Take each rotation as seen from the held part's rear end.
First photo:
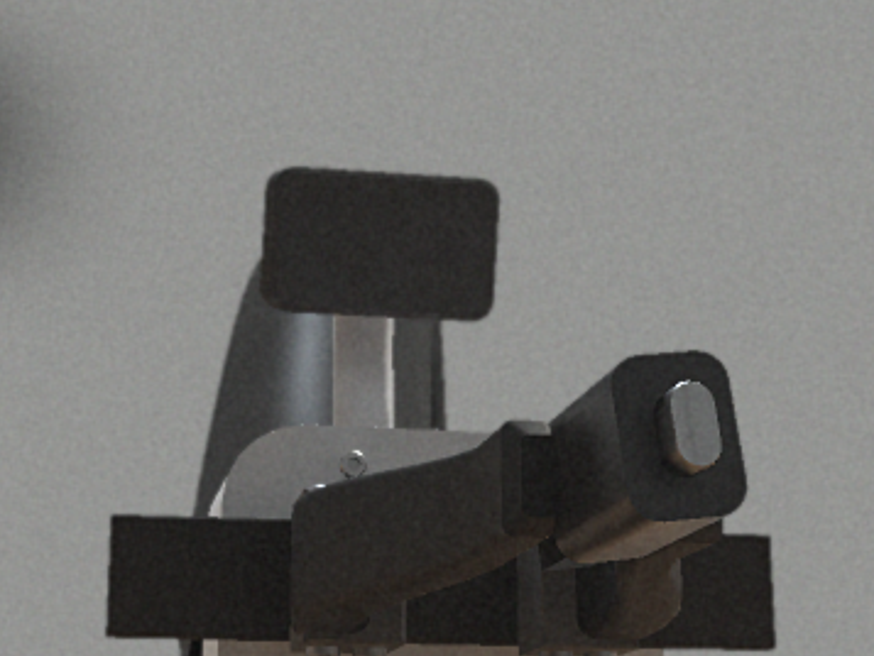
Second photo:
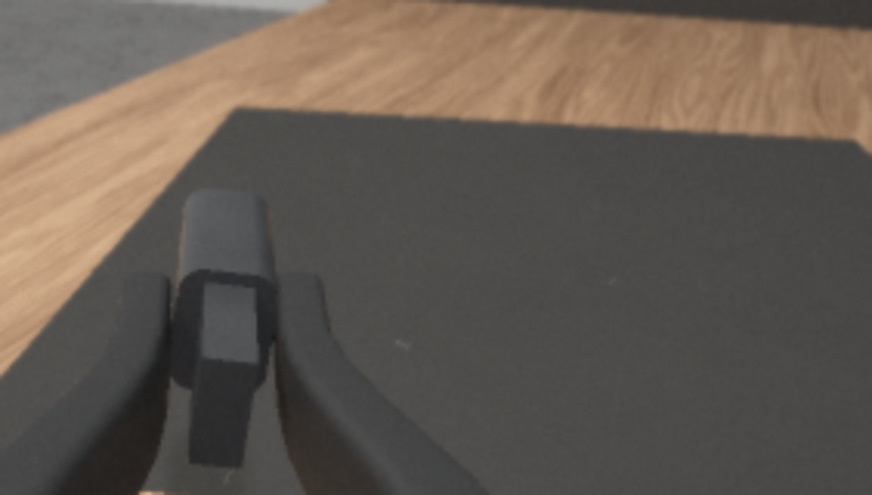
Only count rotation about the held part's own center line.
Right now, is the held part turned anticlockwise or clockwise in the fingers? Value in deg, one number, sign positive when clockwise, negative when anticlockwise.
7

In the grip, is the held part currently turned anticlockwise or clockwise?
Clockwise
